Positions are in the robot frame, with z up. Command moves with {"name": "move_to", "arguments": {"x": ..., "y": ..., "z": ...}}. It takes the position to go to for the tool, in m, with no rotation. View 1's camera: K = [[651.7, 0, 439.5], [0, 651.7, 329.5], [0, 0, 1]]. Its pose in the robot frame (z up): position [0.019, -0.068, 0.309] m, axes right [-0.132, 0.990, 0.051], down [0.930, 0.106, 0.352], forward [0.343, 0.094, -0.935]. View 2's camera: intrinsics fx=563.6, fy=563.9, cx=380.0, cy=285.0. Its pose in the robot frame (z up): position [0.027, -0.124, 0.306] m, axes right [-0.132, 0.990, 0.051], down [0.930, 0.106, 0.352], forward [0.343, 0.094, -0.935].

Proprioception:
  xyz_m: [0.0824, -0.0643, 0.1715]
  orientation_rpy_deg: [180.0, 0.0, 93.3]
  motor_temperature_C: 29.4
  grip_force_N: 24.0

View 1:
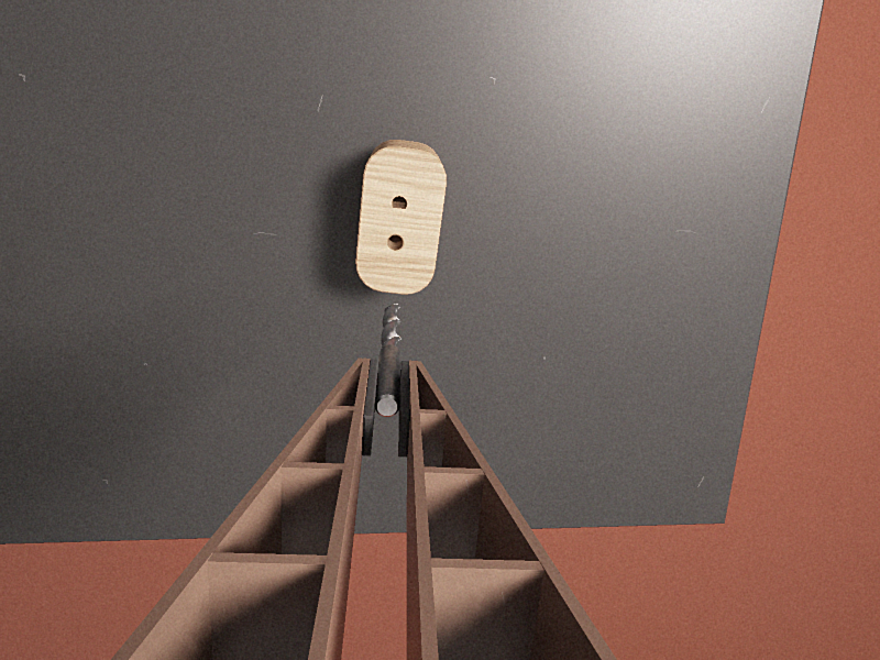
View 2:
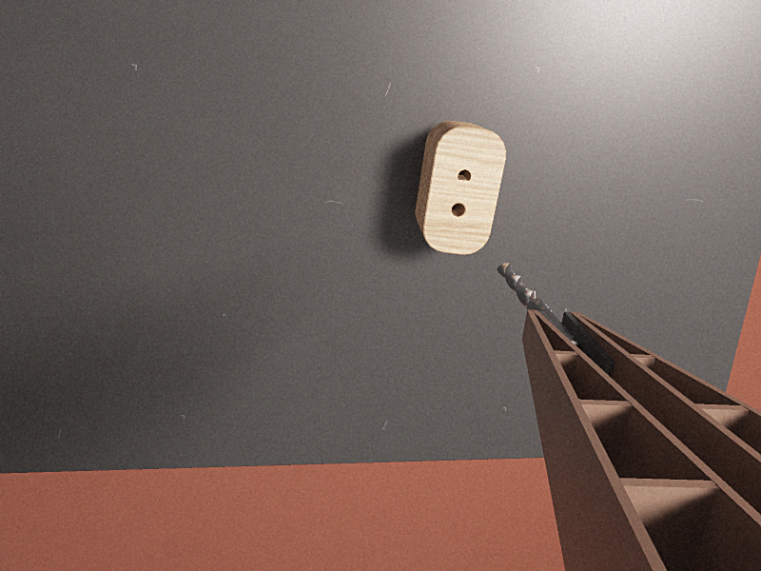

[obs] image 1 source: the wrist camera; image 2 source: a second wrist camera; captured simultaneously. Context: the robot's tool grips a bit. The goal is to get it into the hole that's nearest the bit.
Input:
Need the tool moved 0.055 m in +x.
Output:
{"name": "move_to", "arguments": {"x": 0.1374, "y": -0.0643, "z": 0.1715}}
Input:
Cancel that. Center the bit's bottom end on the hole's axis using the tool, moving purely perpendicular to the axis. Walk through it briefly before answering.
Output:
Now at [0.0824, -0.0643, 0.1715]
Move by [0.0000, -0.0003, 0.0000]
x: 0.0824 + 0.0000 = 0.0824
y: -0.0643 - 0.0003 = -0.0646
z: 0.1715 + 0.0000 = 0.1715
So: {"name": "move_to", "arguments": {"x": 0.0824, "y": -0.0646, "z": 0.1715}}
